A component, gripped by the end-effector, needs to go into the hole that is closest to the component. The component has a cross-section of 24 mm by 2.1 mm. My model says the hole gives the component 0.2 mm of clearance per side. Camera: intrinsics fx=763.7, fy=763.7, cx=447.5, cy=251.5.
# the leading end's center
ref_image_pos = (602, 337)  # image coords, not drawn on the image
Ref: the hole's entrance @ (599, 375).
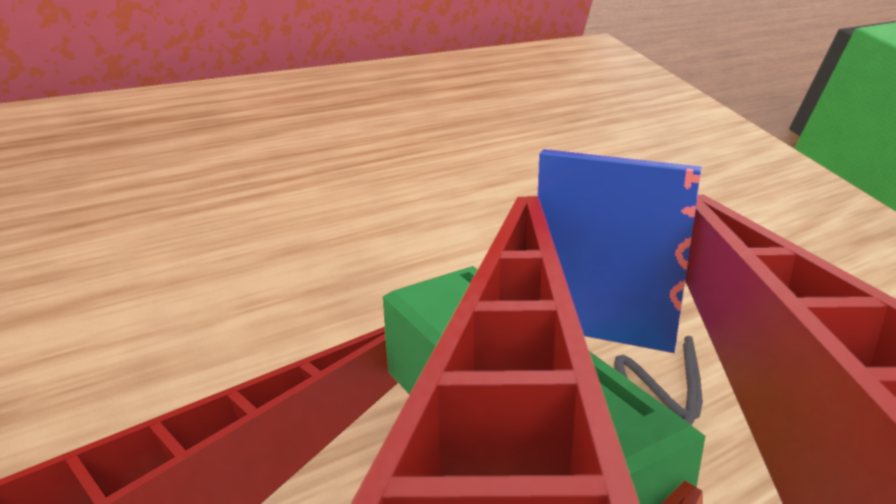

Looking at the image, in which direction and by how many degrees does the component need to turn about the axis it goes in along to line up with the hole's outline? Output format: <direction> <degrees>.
clockwise 37.2

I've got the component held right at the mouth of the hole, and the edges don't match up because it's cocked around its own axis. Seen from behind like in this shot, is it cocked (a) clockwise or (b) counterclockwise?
b

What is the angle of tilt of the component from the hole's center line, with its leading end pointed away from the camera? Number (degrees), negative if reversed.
0.0

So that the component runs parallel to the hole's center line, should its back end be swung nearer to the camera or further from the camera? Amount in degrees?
0.0°

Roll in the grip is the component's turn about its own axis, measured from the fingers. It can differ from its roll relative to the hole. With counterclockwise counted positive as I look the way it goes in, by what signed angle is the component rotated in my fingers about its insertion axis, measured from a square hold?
-21.0°

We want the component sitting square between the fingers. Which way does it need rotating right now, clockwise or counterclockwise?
It needs rotating counterclockwise, by 21.0°.
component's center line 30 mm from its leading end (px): (617, 171)
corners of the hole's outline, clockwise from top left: (549, 344), (560, 340), (655, 411), (643, 416)
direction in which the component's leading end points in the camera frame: [0.02, 0.89, 0.46]
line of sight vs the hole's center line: 54.0°
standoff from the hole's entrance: 8.0 mm
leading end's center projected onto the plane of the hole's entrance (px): (599, 375)
